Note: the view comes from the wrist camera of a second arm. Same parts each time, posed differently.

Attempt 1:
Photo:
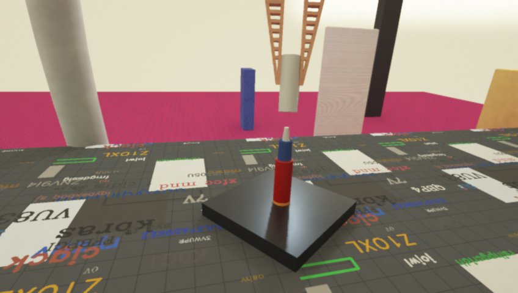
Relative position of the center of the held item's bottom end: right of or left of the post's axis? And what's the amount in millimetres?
0.0 mm
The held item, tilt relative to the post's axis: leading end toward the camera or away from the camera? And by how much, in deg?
Toward, 12 deg
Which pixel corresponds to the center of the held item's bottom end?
[287, 112]

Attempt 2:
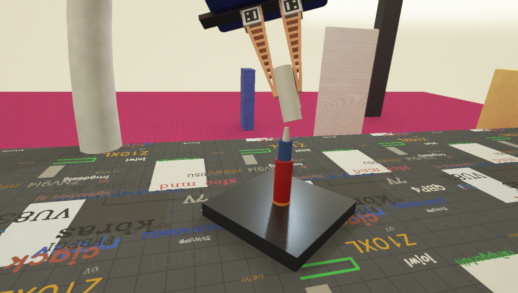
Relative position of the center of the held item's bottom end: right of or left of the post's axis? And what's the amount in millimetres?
Right, 4.6 mm
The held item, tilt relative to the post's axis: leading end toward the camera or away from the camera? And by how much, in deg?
Toward, 15 deg
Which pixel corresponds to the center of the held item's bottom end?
[292, 120]

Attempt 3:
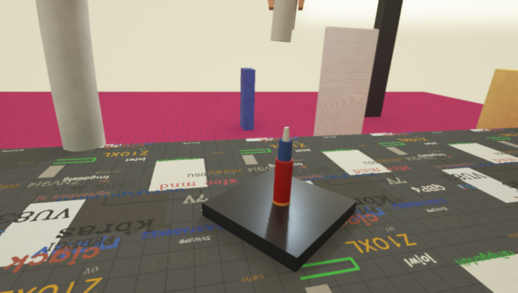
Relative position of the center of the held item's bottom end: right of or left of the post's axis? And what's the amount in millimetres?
Left, 9.0 mm
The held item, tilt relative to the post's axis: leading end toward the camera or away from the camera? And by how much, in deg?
0 deg
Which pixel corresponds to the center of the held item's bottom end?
[280, 41]

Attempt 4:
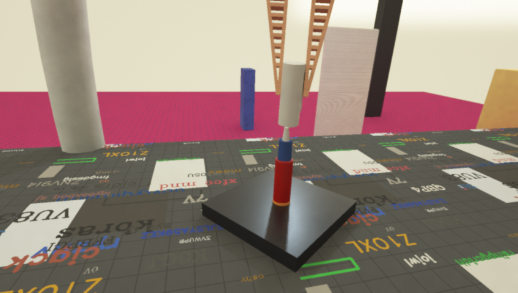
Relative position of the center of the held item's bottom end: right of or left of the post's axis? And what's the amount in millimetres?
Right, 1.0 mm
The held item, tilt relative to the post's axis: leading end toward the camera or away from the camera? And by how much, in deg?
Away, 5 deg
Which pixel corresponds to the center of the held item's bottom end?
[288, 123]

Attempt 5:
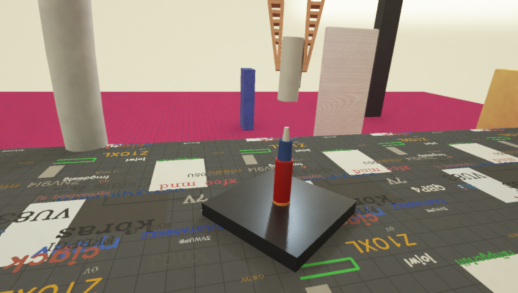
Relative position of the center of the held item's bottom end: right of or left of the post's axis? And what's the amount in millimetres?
Left, 0.9 mm
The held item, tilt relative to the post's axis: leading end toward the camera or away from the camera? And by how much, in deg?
Toward, 2 deg
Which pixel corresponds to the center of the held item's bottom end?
[287, 100]

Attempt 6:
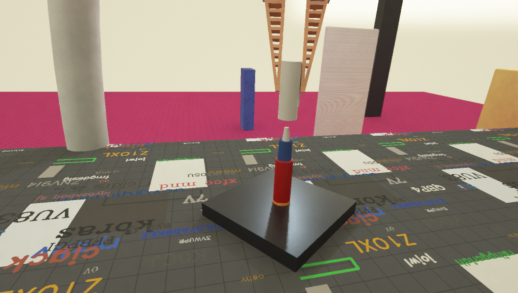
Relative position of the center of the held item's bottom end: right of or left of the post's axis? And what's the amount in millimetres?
0.0 mm
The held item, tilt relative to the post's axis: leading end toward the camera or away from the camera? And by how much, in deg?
0 deg
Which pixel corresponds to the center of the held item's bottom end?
[287, 118]
